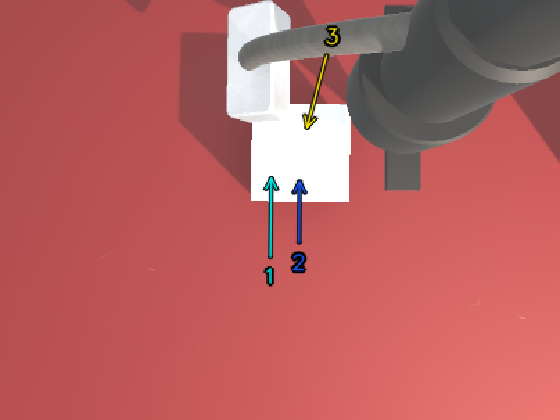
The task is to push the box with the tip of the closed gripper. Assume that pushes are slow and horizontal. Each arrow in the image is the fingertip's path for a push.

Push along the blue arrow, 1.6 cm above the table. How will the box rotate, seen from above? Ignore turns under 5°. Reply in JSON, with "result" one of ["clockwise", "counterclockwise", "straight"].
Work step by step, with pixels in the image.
The push goes from [299, 242] to [299, 181].
In the image, it goes mostly up.
The center of mass is at [299, 155].
The push's line passes through the center of mass.
Pushing up, through the center of mass, slides it with almost no turn.
Answer: {"result": "straight"}
